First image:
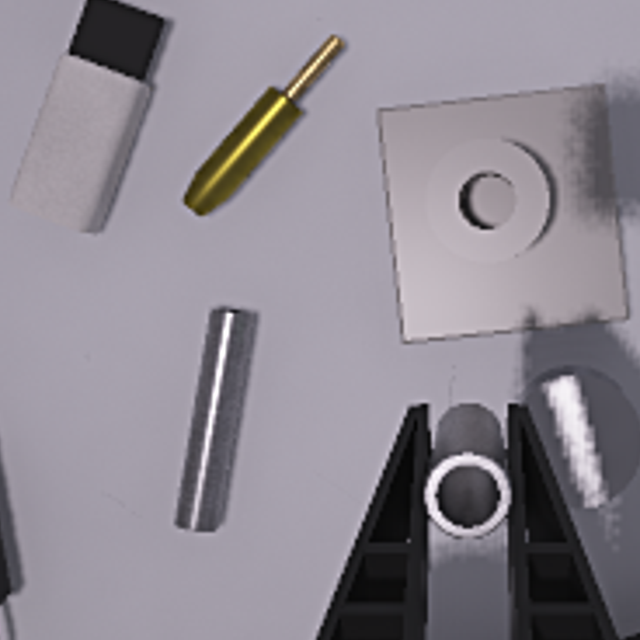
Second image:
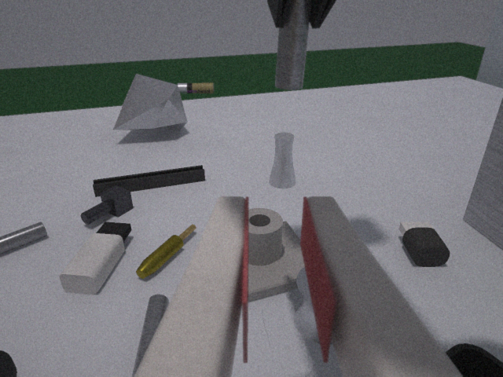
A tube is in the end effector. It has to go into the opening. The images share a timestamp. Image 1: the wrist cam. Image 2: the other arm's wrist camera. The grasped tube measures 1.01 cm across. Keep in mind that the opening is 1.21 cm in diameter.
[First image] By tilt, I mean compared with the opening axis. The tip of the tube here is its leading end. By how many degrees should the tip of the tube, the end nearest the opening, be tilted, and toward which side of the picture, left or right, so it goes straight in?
2.5° to the right

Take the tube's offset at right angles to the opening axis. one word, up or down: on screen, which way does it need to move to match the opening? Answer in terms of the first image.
up

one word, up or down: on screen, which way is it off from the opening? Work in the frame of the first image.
down

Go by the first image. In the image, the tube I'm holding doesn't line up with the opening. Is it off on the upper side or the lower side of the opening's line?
lower
